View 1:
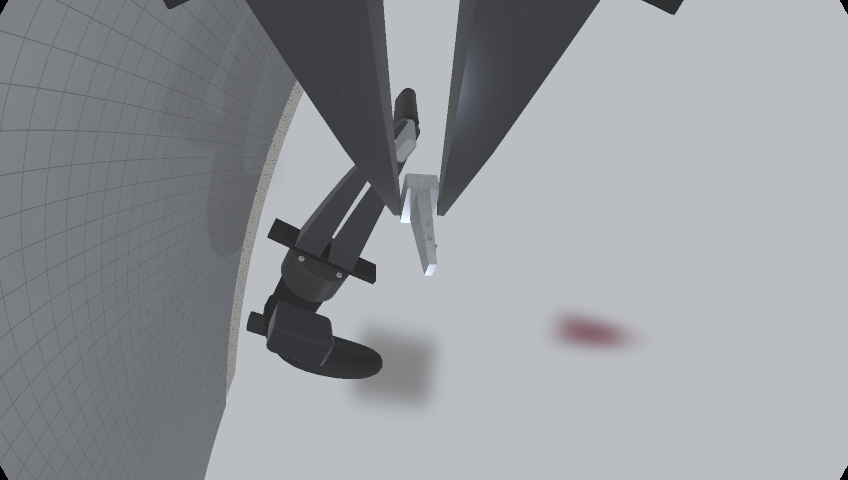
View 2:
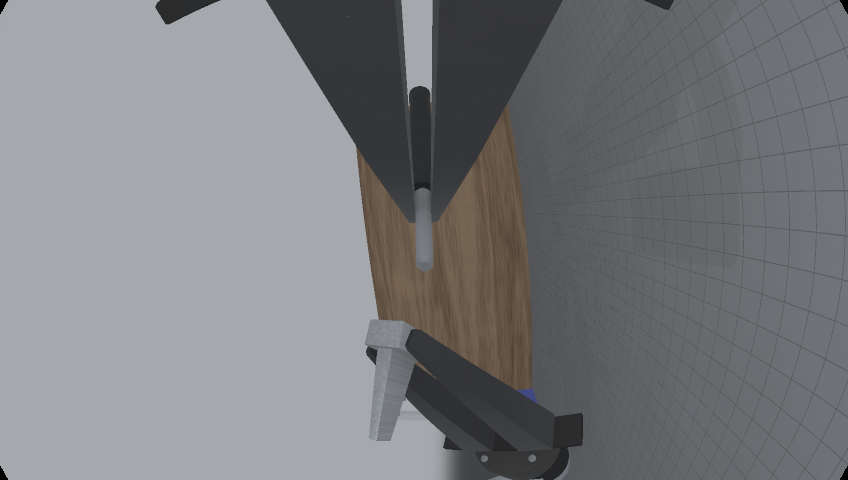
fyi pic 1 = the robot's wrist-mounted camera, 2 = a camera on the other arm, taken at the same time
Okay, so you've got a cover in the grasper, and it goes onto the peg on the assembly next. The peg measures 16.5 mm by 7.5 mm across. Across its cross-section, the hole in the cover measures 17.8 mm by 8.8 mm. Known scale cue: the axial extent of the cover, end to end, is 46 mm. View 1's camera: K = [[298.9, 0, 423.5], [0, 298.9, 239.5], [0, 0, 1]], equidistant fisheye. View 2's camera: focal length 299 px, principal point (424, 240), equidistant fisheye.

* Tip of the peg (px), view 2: (424, 266)
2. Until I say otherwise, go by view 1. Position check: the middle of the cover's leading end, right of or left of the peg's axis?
Right
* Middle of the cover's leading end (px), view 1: (417, 191)
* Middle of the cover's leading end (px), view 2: (402, 329)
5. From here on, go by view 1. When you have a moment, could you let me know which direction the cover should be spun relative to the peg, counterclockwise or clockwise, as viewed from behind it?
Clockwise
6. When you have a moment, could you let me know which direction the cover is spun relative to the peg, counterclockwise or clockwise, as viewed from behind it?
Counterclockwise
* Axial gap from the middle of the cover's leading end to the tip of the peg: 28.6 mm
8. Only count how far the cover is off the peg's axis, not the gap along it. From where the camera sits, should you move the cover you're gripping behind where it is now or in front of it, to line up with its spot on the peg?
In front
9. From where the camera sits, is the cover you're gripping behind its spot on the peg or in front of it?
Behind
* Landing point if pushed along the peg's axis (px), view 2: (402, 264)
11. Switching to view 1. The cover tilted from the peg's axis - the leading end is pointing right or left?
Left
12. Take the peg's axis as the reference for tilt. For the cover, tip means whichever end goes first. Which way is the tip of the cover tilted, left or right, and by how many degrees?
Left, 4.7 degrees
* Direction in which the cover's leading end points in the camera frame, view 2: [0.17, -0.84, 0.52]
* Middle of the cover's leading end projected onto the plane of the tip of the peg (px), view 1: (415, 165)
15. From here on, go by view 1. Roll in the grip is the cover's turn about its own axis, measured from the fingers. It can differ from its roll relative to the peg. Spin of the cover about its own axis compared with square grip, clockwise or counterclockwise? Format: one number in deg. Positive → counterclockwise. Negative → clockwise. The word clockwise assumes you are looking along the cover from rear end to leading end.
-10.5
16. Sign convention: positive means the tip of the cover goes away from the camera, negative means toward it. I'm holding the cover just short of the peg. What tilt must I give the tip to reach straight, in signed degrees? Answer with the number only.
12.4
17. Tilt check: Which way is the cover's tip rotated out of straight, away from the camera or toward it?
The tip is rotated 12.4° toward the camera.
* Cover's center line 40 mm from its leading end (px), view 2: (382, 426)
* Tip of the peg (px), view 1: (405, 152)
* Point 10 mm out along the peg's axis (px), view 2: (425, 288)
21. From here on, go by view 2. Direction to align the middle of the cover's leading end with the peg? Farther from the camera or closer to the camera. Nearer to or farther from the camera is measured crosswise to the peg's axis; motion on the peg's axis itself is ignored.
Farther
